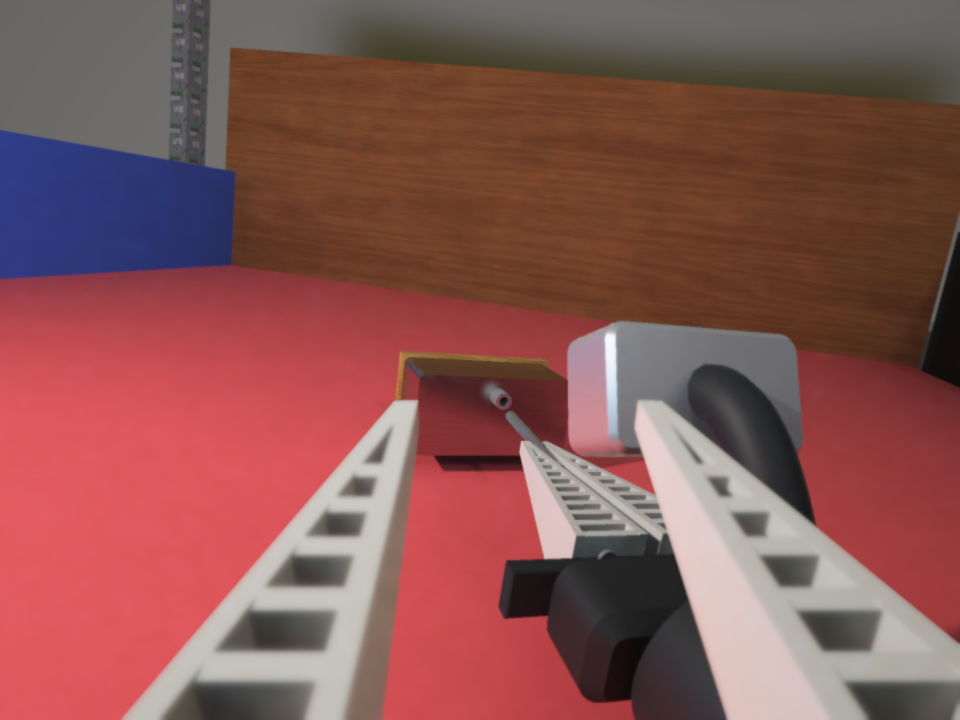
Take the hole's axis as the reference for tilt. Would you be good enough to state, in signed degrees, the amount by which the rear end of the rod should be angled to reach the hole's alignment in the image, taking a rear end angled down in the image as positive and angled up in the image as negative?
-3°
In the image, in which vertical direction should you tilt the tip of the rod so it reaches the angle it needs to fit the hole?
Down
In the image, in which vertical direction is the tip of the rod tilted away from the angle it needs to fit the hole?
Up
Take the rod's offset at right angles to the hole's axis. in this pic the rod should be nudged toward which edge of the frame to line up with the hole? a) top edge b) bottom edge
b
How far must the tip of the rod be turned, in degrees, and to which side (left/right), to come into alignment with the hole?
2 degrees, left
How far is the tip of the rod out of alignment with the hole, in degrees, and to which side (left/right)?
2 degrees, right
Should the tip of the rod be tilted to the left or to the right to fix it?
The tip should be tilted to the left.
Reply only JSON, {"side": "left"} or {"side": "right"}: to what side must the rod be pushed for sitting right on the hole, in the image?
{"side": "right"}
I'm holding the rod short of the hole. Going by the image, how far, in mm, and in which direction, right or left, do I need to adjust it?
7 mm, right
